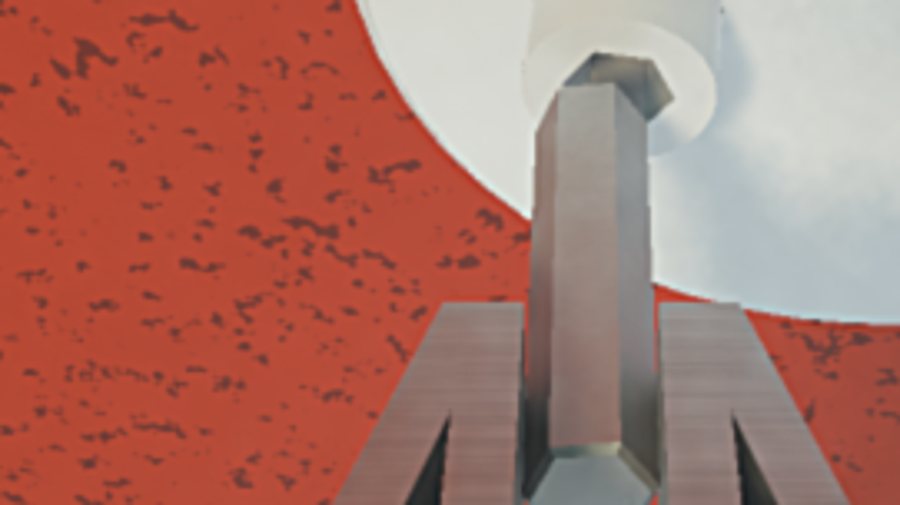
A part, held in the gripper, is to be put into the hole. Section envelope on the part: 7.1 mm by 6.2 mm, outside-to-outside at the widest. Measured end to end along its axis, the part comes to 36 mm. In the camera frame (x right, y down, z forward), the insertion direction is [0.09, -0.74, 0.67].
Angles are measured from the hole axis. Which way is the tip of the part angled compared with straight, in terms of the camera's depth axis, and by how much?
Away from the camera, 14°
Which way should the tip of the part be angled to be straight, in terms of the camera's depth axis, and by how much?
Toward the camera, 14°
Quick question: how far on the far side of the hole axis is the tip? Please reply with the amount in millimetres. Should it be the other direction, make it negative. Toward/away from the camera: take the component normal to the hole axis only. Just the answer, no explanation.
0
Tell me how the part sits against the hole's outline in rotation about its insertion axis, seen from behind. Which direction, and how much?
Counterclockwise, 12 degrees
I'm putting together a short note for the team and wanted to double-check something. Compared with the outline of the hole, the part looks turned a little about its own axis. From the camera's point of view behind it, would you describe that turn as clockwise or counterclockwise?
Counterclockwise
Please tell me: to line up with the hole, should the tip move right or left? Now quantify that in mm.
right, 1 mm
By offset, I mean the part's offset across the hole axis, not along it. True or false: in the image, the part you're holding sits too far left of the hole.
True
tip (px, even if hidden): (590, 123)
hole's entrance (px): (618, 91)
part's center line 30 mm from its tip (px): (590, 425)
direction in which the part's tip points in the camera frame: [0.00, -0.56, 0.83]
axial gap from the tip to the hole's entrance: 3 mm
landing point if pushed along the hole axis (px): (595, 91)
